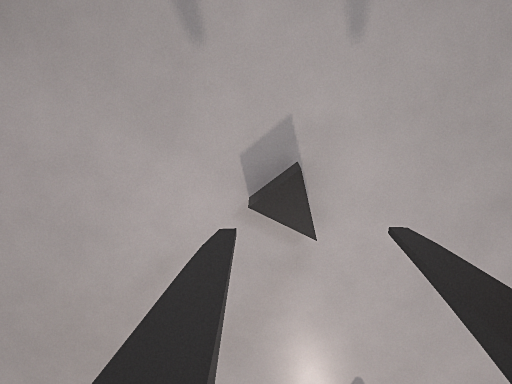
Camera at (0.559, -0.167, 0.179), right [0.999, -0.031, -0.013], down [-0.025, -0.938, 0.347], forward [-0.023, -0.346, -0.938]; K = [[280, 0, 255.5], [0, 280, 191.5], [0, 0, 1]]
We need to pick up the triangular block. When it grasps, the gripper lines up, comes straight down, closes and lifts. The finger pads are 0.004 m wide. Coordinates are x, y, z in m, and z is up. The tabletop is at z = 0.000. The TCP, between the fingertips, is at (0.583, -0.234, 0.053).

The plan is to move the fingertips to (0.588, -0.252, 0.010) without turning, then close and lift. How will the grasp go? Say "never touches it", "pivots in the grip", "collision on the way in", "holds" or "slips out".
holds

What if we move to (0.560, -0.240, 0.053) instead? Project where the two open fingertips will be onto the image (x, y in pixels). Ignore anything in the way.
(192, 241) and (341, 240)

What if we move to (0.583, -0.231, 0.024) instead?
(239, 201) and (367, 200)
